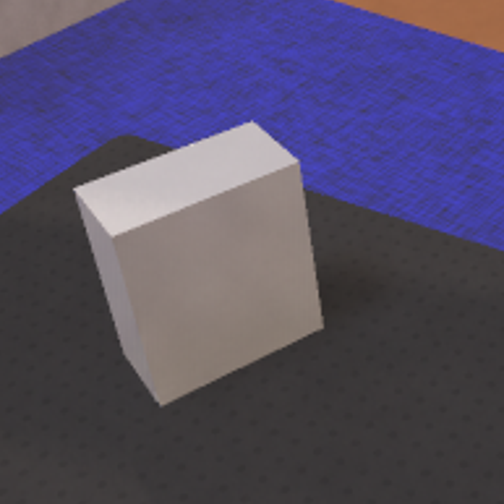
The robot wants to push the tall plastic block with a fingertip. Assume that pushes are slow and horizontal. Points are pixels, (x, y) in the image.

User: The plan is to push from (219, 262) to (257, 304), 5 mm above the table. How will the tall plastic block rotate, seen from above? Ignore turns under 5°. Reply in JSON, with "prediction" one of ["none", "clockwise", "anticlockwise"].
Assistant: {"prediction": "clockwise"}
